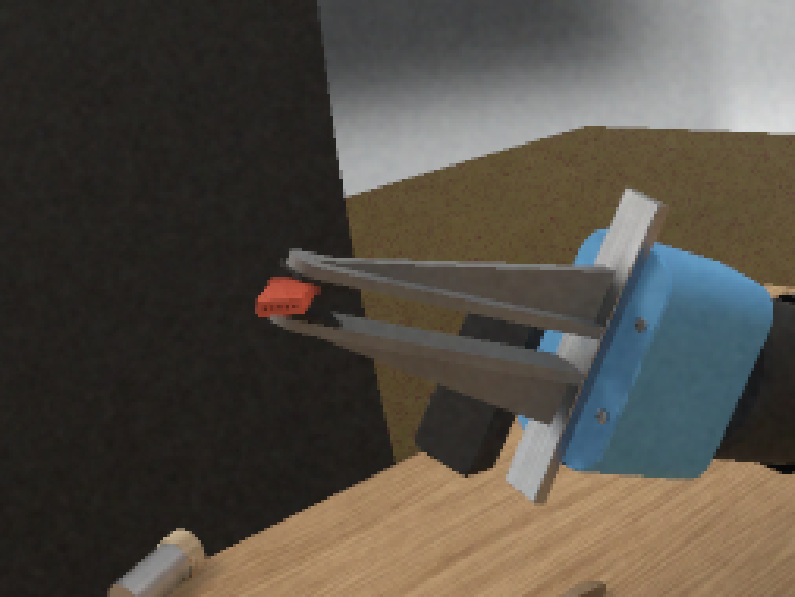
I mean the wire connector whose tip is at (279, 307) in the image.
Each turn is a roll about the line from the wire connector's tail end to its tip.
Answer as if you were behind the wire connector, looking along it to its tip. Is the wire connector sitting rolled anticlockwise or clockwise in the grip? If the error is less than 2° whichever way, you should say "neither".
clockwise
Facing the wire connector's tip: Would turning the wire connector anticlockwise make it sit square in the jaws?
no
